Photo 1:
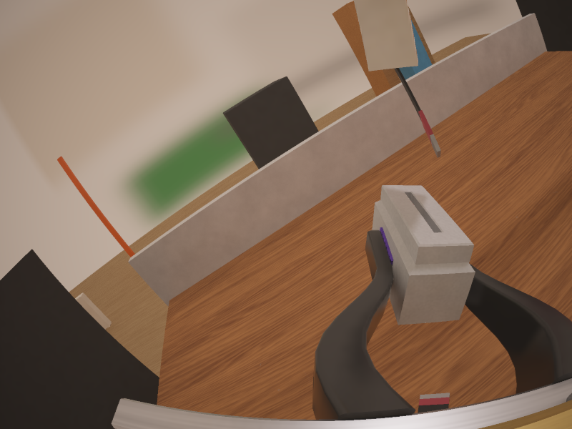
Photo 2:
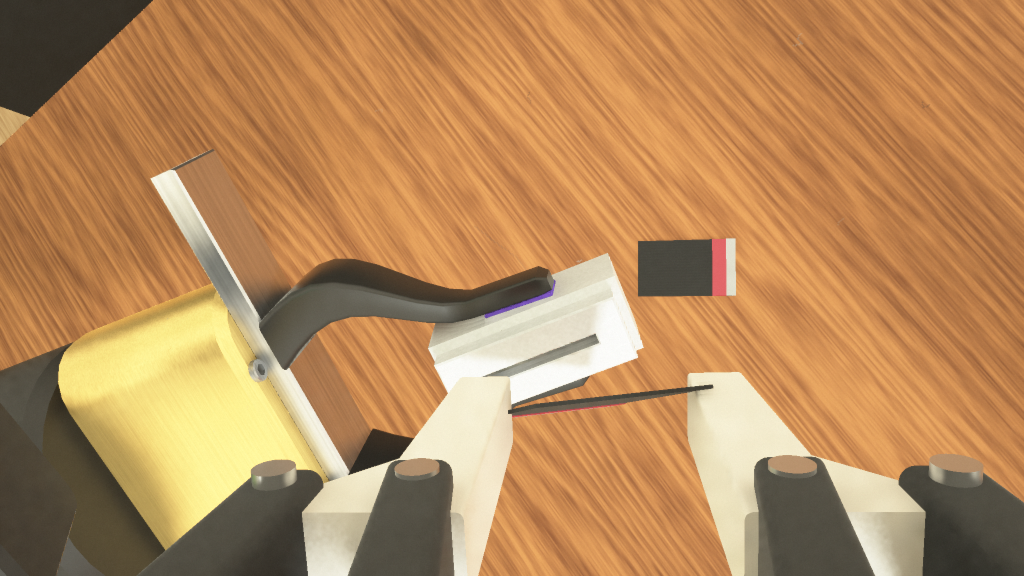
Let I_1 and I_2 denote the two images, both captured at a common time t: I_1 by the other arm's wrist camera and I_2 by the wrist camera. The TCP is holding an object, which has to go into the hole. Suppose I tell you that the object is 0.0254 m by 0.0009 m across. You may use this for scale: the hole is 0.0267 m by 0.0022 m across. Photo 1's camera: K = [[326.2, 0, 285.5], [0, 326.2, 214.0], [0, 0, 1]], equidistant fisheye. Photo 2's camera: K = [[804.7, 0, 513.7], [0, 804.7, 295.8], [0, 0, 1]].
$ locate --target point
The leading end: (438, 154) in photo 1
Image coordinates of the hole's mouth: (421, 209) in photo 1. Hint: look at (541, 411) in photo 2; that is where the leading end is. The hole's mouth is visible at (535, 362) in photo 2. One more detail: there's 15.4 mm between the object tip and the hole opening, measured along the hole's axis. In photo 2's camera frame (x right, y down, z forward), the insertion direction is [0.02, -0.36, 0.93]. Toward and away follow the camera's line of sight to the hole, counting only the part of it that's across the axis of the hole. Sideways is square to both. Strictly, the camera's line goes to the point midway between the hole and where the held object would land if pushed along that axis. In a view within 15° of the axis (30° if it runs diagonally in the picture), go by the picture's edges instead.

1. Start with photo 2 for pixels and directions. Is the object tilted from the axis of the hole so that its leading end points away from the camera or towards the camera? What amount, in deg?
31.9 degrees away
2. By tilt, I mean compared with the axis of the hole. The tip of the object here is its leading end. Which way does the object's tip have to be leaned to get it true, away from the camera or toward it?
Toward
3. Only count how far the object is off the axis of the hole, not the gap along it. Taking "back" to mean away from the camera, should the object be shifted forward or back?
forward
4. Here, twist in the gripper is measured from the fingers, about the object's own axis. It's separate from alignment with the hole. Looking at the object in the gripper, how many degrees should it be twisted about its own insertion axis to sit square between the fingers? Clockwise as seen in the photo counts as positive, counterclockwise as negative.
6.3°
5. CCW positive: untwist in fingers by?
-6.3°
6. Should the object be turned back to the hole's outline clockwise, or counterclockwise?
counterclockwise
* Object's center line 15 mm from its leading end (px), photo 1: (414, 103)
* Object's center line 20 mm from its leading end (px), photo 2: (574, 405)
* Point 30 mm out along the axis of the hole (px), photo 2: (536, 440)
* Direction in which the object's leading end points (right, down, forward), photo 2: [-0.23, 0.19, 0.95]
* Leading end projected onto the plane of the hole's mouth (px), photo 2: (540, 374)
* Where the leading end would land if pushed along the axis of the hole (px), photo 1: (431, 209)
